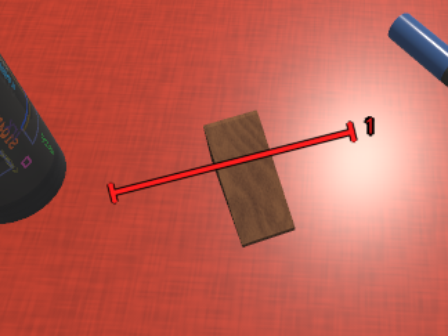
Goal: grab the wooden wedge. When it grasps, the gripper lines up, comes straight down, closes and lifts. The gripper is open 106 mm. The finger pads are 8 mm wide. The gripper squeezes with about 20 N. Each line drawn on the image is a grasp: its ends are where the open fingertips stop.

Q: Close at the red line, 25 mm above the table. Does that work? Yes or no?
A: No
